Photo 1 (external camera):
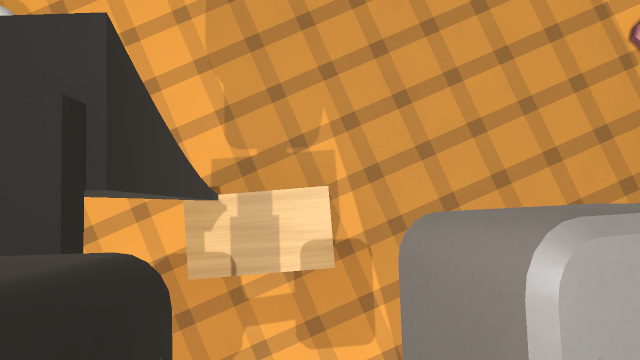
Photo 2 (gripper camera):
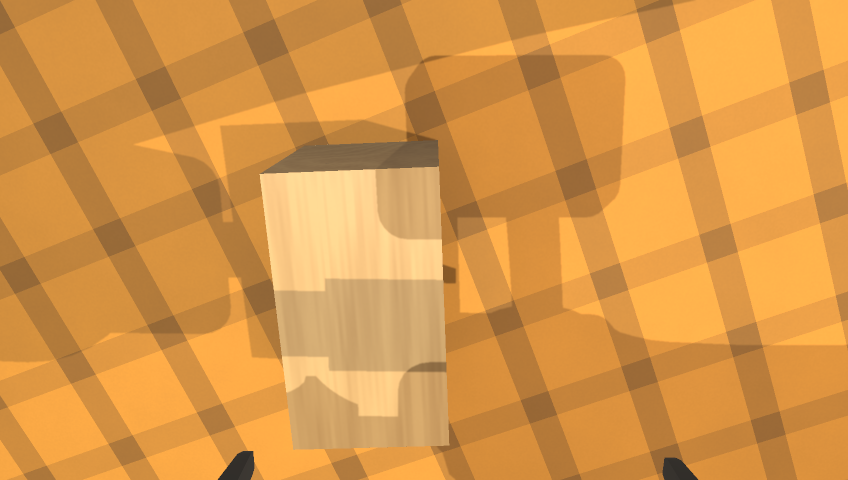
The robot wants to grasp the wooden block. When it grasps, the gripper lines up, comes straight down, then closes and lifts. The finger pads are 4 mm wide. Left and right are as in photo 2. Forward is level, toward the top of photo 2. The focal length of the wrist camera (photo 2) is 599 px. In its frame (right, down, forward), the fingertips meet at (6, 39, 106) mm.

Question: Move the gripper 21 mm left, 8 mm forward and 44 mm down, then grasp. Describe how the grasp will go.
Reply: It's held firmly, and lifts cleanly.
